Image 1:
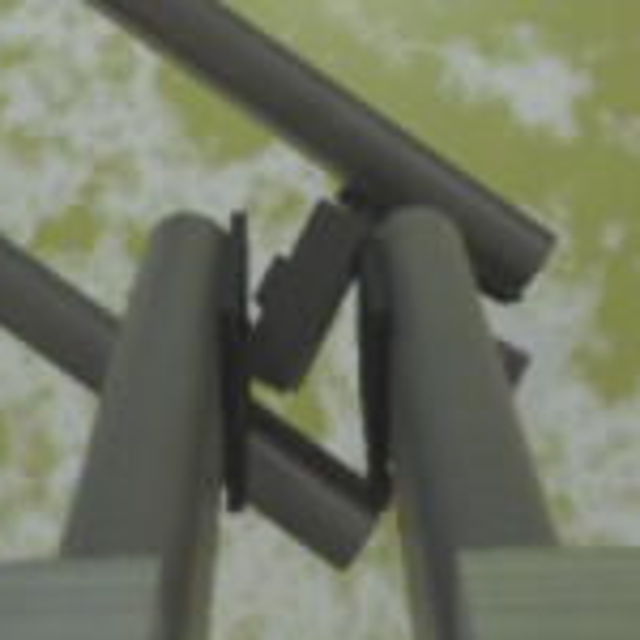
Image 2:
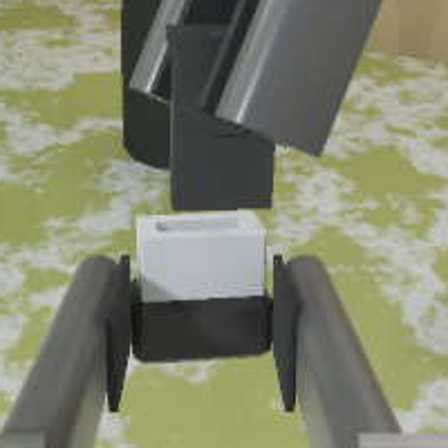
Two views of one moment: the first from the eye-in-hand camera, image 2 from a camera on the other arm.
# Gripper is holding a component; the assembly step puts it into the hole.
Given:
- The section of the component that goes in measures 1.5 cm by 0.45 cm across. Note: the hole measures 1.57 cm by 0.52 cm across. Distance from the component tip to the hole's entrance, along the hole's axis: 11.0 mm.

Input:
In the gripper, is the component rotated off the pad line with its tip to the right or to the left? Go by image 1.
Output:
Right
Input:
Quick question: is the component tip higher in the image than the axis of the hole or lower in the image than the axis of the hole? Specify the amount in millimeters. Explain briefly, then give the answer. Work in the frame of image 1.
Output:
Tip at [311, 317], hole at [482, 410]
Gap along the axis ≈ 11.0 mm
Pushed straight in, it lands at [309, 322]
Its miss has a component of 87.9 px toward the top of the picture
Scale that way ≈ 9.36 px/mm
Offset = 87.9 / 9.36 = 9.4 mm
Answer: Higher, 9.4 mm
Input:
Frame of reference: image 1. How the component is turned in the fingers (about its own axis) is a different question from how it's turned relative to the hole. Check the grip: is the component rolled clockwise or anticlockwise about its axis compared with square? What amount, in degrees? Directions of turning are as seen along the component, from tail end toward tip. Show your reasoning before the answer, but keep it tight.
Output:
Across its tip, its midline runs from [278, 384] to [344, 252]
Square in the fingers, that would run from [313, 392] to [310, 244]
So it's rolled about 29° clockwise
Answer: Clockwise, 29 deg
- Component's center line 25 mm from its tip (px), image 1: [302, 296]
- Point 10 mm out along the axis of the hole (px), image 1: [496, 411]
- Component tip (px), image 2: [220, 205]
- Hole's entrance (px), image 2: [199, 224]
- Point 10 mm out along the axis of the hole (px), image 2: [200, 171]
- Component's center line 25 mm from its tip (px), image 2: [225, 40]
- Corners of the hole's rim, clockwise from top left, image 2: [155, 221], [239, 218], [245, 228], [157, 232]
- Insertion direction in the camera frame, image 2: [-0.01, 0.96, 0.27]
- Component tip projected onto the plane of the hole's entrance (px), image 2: [219, 272]
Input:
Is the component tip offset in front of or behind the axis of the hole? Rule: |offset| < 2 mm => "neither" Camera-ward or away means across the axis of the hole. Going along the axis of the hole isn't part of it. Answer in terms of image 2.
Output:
In front
